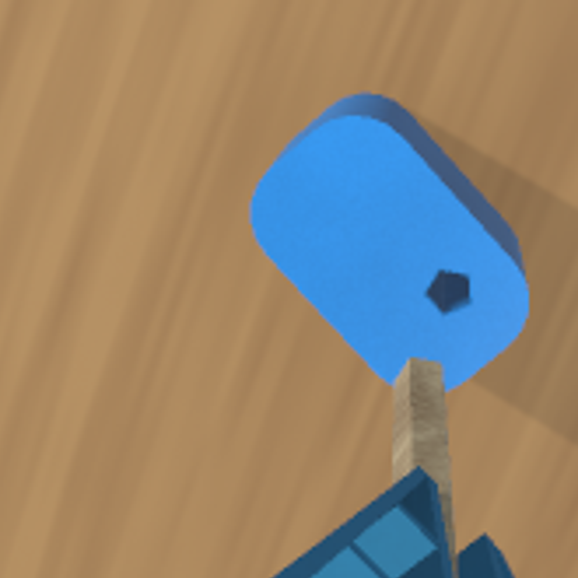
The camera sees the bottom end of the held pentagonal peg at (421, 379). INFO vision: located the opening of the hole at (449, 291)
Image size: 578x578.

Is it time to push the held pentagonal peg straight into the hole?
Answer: No. Tilt the held pentagonal peg's tail end 2 degrees left and 3 degrees to the near side, pivoting on its leading end. Shift the held pentagonal peg 3.5 mm right and 2.4 mm to the near side. Then push it straight in.
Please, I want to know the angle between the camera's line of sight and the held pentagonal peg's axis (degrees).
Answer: 23
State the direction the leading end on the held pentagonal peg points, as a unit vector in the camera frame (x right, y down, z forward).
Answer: [-0.03, -0.20, 0.98]
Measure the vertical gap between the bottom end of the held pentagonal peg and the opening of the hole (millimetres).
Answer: 35.0
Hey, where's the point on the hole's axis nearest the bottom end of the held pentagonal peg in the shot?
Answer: (448, 364)
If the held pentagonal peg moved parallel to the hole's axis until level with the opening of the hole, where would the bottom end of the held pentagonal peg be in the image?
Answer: (427, 304)
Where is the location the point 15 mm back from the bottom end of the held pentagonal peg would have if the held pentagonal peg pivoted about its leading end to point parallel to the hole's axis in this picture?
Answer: (418, 420)
